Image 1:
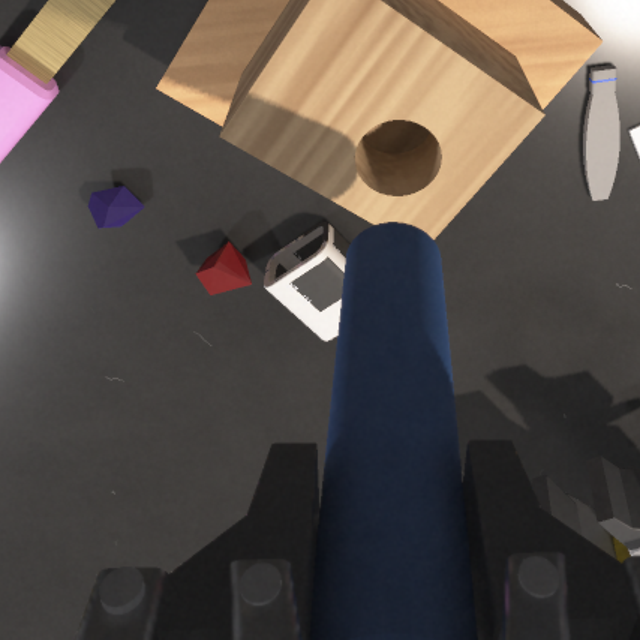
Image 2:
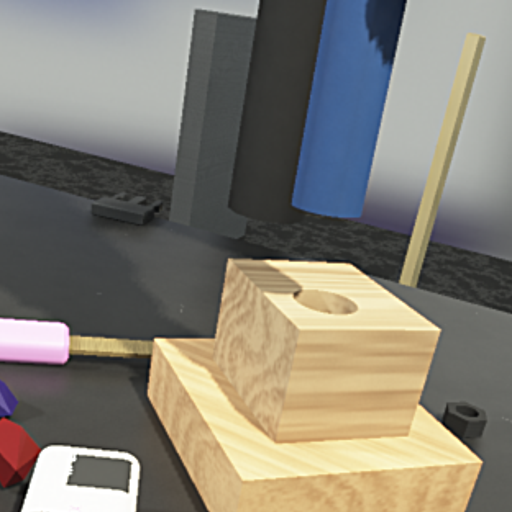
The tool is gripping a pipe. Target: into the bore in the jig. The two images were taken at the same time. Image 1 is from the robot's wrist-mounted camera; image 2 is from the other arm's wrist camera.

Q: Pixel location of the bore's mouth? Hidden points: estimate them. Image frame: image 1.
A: [398, 159]
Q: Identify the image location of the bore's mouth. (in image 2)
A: [325, 301]
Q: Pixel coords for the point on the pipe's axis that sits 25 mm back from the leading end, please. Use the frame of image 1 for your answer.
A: [393, 338]
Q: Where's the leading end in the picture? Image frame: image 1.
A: [393, 262]
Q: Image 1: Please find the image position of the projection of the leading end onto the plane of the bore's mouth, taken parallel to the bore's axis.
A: [388, 190]
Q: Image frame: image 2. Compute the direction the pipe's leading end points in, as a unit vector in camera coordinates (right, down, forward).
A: [-0.15, 0.90, 0.40]
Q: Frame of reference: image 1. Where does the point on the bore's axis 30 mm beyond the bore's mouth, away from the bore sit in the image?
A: [404, 227]
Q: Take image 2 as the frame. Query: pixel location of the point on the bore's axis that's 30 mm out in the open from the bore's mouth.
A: [346, 210]
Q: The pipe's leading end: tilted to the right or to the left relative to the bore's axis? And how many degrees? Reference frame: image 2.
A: 1° right
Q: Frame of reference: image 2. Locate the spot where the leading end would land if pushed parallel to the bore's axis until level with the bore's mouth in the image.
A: [305, 305]
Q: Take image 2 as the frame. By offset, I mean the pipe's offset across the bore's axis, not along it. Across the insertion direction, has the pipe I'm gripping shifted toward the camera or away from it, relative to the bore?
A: It has shifted toward the camera.
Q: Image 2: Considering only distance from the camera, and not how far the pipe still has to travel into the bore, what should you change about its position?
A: Move it farther from the camera
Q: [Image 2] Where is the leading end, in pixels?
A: [326, 209]
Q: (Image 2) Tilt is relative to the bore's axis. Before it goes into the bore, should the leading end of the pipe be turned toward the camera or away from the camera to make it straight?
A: away
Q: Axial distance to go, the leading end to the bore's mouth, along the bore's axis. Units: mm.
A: 30.6 mm
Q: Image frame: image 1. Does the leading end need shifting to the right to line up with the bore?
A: Yes
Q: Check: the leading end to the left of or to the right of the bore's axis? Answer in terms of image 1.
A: Left
